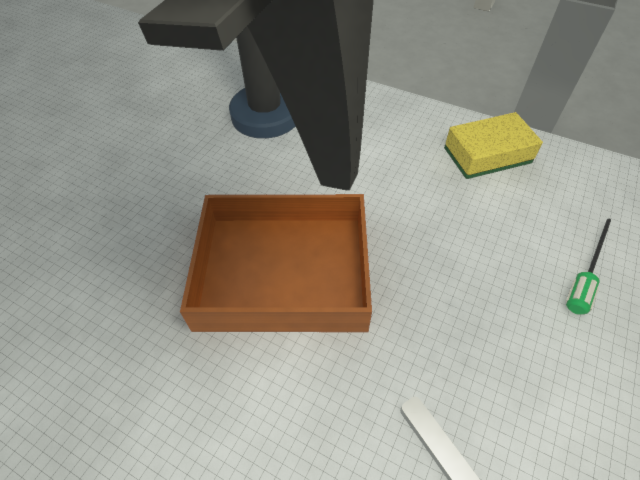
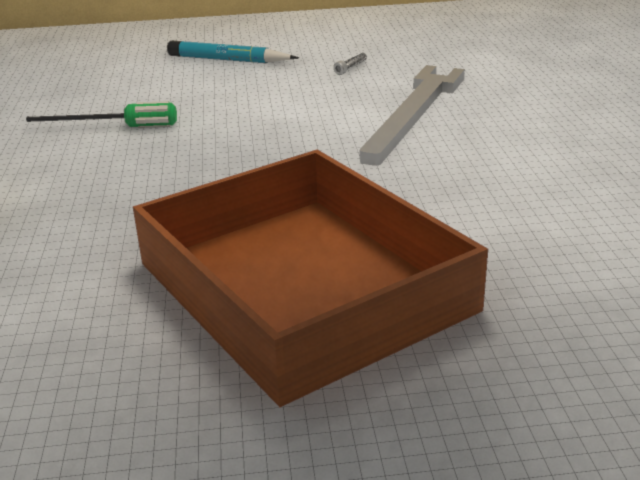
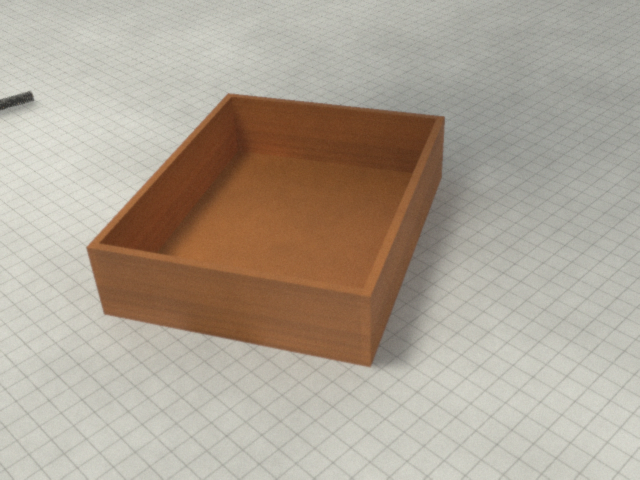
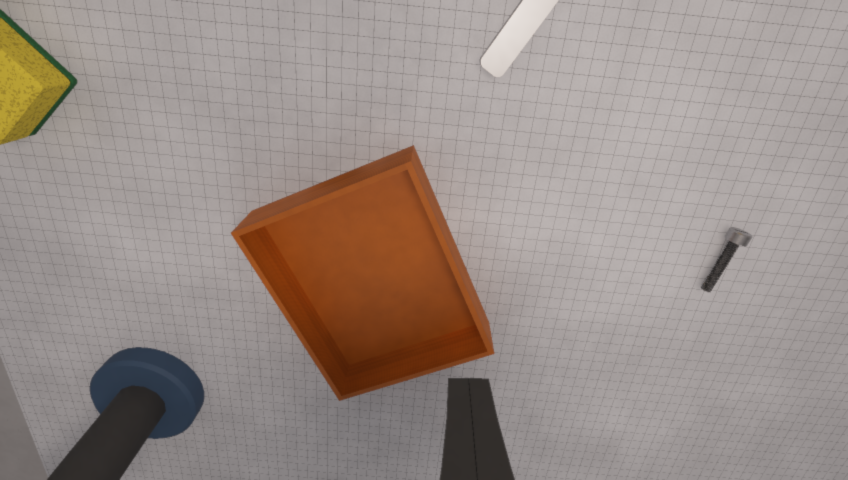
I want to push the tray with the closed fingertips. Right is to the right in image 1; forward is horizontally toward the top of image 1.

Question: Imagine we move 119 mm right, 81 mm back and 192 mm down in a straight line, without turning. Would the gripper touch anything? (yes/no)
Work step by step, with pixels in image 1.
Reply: Path of the gripper's tip: (339, 182) to (499, 444)
Height above the table: 205 mm to 13 mm
Nothing is in the way.
Answer: no
